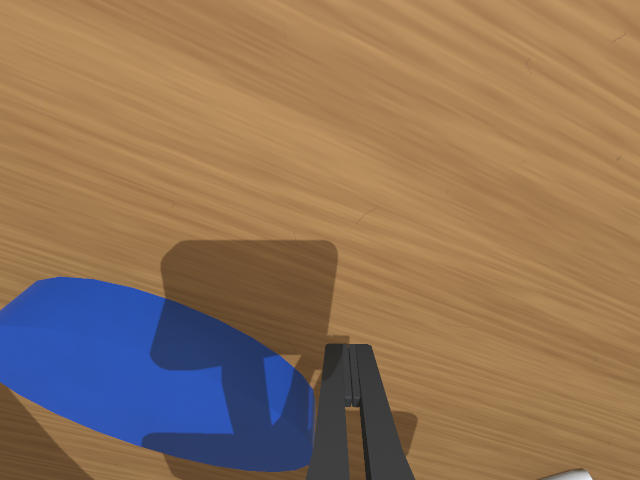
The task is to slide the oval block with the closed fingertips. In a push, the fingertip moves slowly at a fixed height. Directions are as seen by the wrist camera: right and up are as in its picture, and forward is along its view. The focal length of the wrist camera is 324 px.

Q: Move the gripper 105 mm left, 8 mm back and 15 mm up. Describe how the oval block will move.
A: It slides along with almost no turn.
